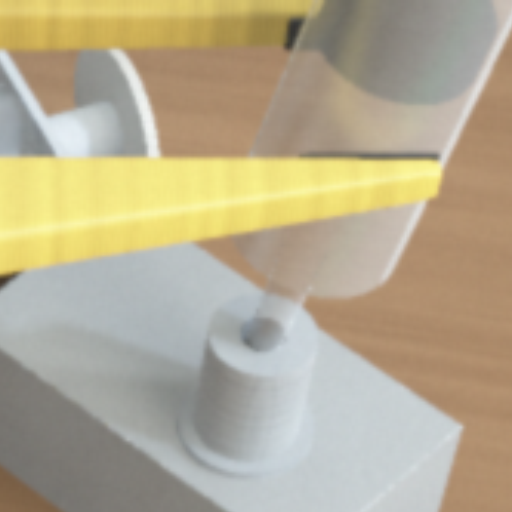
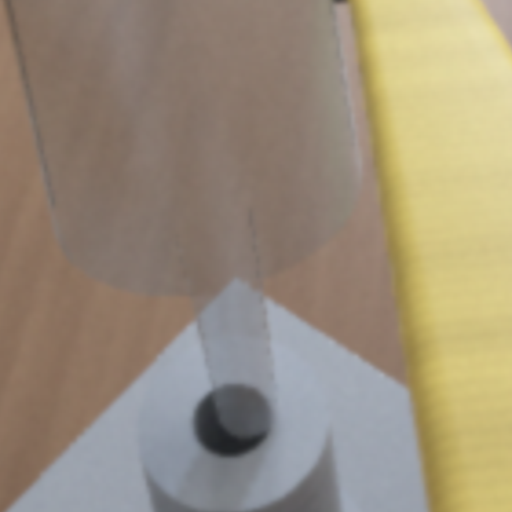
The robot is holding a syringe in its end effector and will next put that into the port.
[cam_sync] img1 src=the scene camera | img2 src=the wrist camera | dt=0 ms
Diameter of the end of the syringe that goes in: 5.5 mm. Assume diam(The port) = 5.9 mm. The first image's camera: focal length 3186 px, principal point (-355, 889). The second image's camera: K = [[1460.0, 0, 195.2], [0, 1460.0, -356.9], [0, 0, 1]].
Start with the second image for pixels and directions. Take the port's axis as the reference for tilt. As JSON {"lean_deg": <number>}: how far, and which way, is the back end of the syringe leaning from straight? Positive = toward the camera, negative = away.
{"lean_deg": -10}

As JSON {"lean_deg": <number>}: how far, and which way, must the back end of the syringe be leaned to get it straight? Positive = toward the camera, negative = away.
{"lean_deg": 10}

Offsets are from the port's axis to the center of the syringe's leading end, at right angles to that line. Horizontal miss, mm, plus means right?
1.3 mm
